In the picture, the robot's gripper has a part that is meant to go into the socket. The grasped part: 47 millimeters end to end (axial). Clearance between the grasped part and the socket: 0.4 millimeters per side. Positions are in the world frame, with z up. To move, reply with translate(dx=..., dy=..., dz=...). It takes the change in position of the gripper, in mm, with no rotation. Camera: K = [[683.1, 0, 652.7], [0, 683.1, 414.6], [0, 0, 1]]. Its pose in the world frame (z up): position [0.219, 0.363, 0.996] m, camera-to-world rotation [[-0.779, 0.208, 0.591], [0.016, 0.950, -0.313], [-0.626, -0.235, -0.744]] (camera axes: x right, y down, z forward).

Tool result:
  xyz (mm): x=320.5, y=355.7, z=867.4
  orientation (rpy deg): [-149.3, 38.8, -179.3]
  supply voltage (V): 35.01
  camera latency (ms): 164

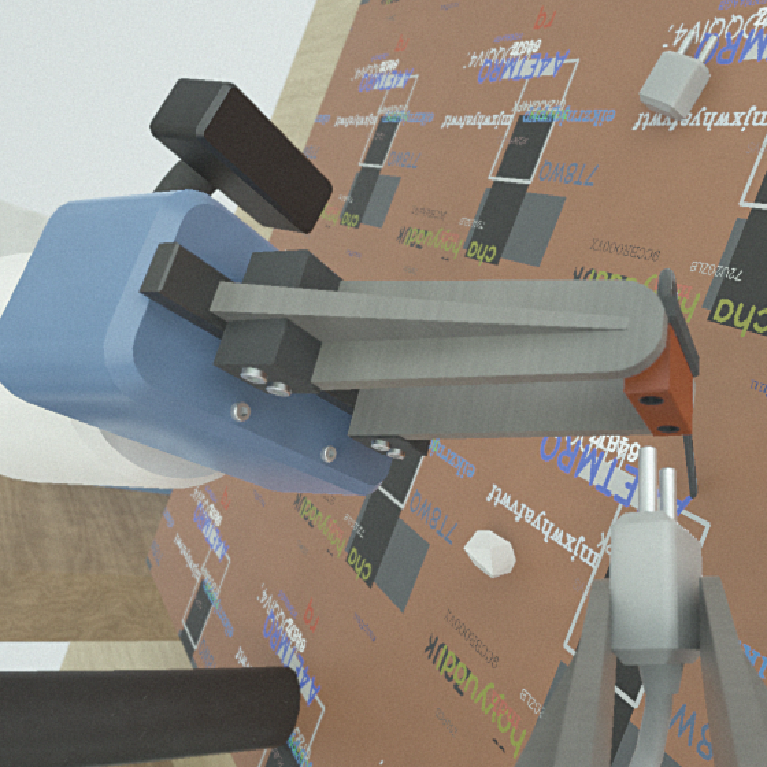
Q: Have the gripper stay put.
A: translate(dx=0.0, dy=0.0, dz=0.0)
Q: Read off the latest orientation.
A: [-149.3, 38.8, -179.3]
